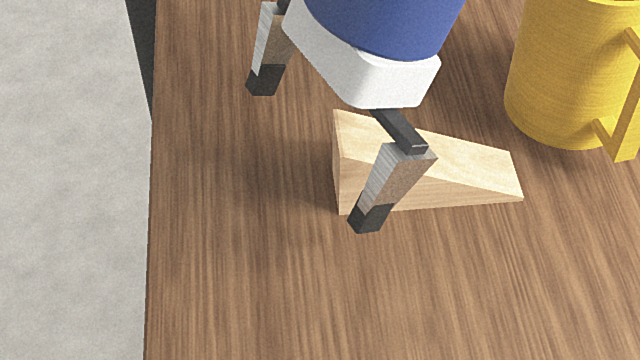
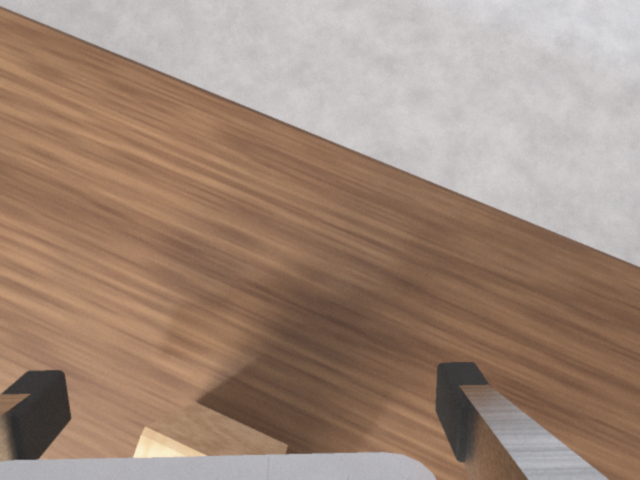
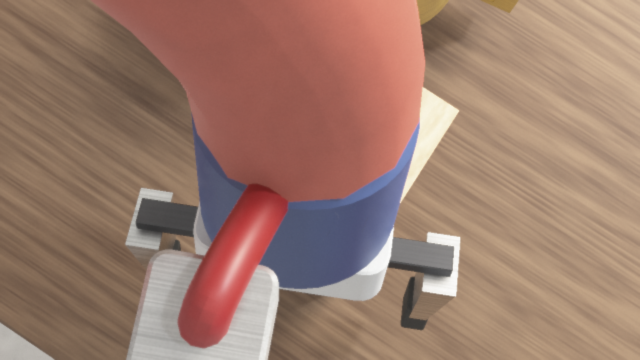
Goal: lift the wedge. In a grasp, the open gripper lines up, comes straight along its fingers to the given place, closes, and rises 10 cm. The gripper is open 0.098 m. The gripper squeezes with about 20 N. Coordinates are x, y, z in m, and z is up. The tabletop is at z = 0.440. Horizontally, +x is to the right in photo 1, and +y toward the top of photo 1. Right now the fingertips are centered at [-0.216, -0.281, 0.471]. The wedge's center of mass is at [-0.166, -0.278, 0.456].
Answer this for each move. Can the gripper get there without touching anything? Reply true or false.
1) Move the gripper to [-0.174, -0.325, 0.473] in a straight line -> false
